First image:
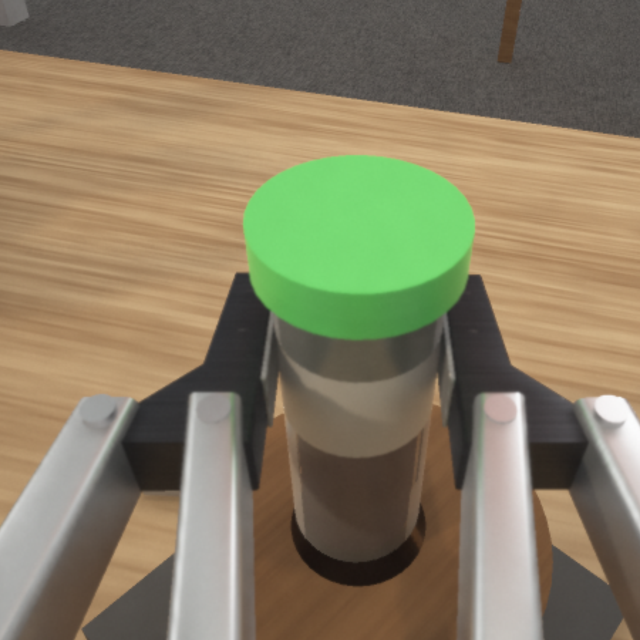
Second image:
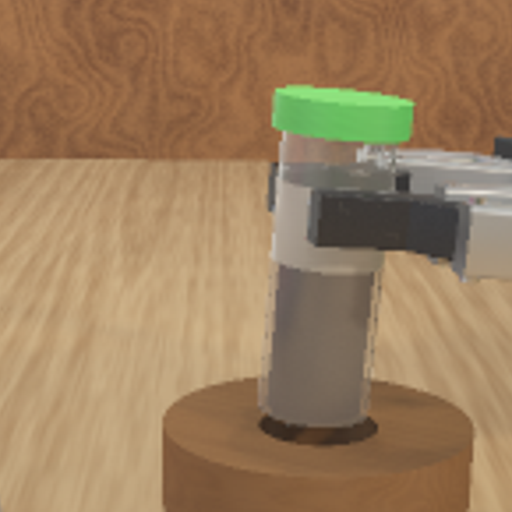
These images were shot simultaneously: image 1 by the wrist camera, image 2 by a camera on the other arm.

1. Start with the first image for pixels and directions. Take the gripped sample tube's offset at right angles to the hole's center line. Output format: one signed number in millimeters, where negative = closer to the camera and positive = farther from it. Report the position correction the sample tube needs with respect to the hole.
-1.7

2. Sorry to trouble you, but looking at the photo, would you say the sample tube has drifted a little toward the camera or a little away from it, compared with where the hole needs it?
away

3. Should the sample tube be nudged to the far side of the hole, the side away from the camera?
No

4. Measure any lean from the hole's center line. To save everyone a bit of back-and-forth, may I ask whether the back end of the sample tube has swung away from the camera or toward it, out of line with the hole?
Toward

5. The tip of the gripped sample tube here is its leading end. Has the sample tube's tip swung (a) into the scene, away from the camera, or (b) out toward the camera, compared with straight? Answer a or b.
a

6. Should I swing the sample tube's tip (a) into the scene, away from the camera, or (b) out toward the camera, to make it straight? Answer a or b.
b
